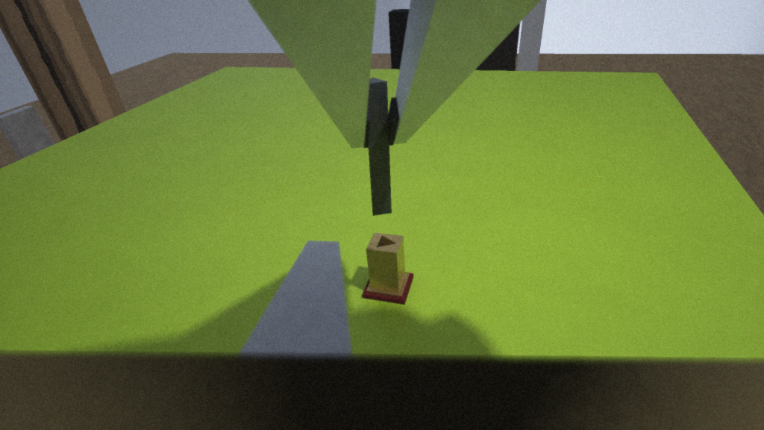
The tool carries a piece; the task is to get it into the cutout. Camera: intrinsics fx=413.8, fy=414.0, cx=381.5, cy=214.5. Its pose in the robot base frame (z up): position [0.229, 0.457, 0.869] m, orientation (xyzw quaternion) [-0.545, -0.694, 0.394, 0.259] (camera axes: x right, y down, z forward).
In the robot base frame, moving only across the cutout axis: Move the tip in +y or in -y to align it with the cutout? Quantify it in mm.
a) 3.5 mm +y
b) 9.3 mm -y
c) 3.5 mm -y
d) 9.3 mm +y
c
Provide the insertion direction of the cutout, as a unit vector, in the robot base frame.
[0.00, 0.00, -1.00]
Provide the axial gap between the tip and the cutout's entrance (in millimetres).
28.8 mm
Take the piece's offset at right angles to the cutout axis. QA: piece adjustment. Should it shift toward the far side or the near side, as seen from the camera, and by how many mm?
Far side, 12.9 mm
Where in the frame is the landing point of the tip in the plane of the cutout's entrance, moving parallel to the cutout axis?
(385, 256)
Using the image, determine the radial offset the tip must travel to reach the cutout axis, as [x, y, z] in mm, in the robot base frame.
[-12.4, -3.5, 0.0]
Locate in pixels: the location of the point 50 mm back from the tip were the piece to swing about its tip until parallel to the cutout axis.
(372, 113)
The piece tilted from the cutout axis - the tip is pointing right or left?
Left
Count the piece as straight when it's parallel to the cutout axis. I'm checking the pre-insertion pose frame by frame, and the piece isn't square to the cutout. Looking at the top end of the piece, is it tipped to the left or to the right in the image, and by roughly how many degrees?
To the right, about 2°
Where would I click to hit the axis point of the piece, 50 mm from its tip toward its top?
(376, 113)
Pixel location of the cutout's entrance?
(384, 241)
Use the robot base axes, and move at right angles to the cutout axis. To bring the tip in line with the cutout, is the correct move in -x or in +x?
-x
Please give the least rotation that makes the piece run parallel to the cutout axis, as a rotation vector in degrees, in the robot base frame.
[2, 0, 0]
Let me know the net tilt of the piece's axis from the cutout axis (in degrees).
2°
